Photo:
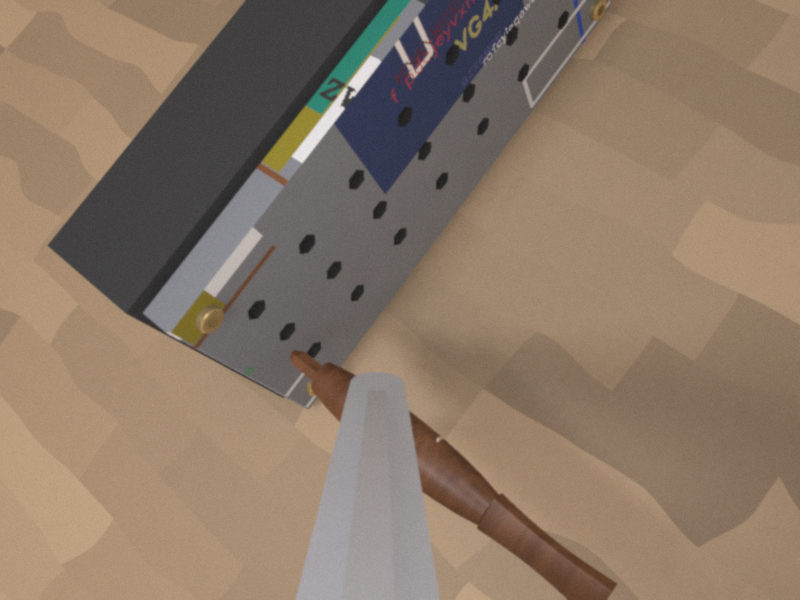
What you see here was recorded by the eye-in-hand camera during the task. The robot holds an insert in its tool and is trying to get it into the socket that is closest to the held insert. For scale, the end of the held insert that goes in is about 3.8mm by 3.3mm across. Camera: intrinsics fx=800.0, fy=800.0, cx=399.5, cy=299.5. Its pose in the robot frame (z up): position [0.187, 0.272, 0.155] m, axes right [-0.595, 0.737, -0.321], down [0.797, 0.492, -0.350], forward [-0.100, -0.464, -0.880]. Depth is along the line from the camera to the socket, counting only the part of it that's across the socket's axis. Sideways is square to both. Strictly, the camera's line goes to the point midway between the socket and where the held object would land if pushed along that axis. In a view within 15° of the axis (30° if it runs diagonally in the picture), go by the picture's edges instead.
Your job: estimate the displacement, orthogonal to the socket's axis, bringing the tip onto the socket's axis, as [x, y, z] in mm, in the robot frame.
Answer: [-2.7, 0.0, 3.1]
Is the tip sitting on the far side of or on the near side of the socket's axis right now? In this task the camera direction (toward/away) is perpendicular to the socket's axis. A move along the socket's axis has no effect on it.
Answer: far side
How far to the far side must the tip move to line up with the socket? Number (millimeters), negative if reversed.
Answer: -3
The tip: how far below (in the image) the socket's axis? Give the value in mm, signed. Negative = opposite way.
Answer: 3
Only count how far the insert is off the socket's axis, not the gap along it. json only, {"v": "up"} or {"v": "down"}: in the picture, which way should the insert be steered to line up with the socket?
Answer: {"v": "up"}
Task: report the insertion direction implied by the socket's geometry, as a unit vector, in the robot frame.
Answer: [0.00, -1.00, 0.00]
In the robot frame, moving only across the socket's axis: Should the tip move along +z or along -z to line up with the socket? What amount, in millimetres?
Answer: +z, 3 mm
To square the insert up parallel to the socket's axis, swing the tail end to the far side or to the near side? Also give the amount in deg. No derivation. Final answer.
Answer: near side, 3 deg
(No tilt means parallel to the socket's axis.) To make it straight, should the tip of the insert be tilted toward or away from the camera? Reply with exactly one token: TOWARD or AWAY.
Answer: AWAY
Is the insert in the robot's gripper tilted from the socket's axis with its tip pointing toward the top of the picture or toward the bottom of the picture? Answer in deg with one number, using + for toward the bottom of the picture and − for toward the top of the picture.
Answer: -1
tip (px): x=292, y=353
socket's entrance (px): x=287, y=331
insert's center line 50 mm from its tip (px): x=503, y=521
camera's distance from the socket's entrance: 15.2 cm
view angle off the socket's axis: 57 deg
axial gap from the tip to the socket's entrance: 2 mm
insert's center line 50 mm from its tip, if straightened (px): x=503, y=516
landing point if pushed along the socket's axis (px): x=285, y=348
